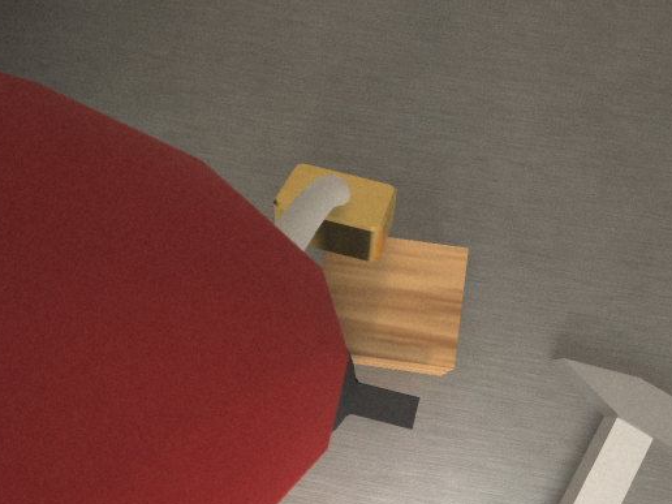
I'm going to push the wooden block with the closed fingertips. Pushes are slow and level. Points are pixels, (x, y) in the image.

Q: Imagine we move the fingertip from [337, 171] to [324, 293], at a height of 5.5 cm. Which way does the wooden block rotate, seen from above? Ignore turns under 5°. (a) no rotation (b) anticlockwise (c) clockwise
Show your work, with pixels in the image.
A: In the image, it goes mostly down.
The center of mass is at [390, 310].
The push's line passes left of the center of mass.
Pushing down, left of the center of mass, turns it counterclockwise.
Answer: b
